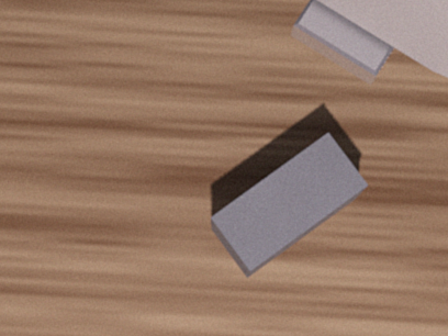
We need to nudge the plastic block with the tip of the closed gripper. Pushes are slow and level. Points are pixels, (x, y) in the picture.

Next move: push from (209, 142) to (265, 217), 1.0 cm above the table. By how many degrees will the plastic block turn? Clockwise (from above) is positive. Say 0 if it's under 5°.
-21
